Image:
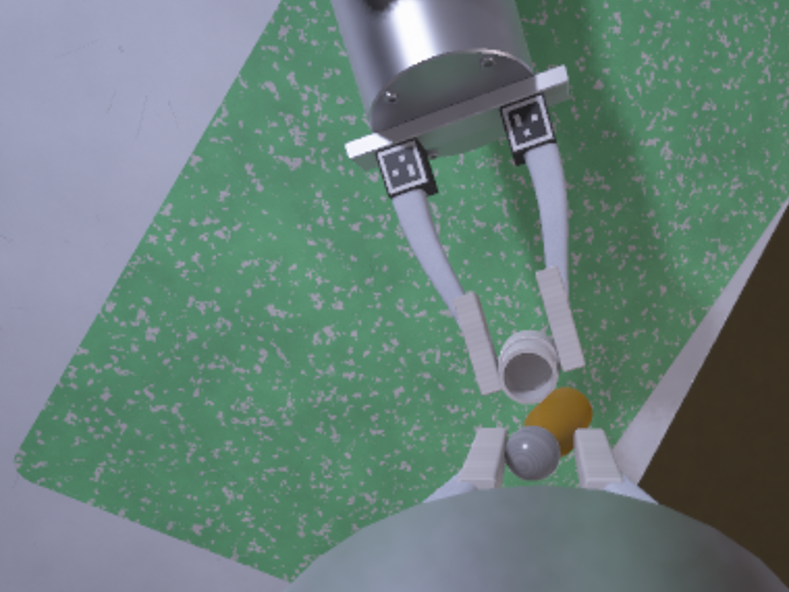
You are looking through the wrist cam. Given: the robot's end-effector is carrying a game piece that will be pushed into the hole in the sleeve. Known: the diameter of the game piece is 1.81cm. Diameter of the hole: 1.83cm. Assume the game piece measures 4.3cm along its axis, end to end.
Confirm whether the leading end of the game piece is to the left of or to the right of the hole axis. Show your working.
Leading end at [568, 411], hole at [528, 377]
Gap along the axis ≈ 12.4 mm
Pushed straight in, it lands at [566, 399]
Its miss has a component of 37.6 px to the right
Scale that way ≈ 2.69 px/mm
Offset = 37.6 / 2.69 = 14.0 mm
Answer: right

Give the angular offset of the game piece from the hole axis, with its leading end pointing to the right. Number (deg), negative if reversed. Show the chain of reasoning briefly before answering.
Leading end at [568, 411]
30 mm back along its center line: [538, 446]
If it were straight, that would be at [572, 448]
The difference has a component of 34.5 px to the left
At about 3.35 px/mm, that's 34.5 / 3.35 = 10.3 mm
Its rear end leans asin(10.3 / 30) = 20° that way, so its leading end points to the right
Answer: 20

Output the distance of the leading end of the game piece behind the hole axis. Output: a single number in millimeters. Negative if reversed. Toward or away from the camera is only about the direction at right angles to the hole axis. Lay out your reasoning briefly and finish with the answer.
Leading end at [568, 411], hole at [528, 377]
Gap along the axis ≈ 12.4 mm
Pushed straight in, it lands at [566, 399]
Its miss has a component of 23.1 px away from the viewer
Scale that way ≈ 2.56 px/mm
Offset = 23.1 / 2.56 = 9.0 mm
Answer: 9.0
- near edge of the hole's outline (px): [527, 352]
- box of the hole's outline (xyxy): [503, 352, 553, 400]
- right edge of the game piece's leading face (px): [591, 413]
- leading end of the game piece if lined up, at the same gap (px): [527, 388]
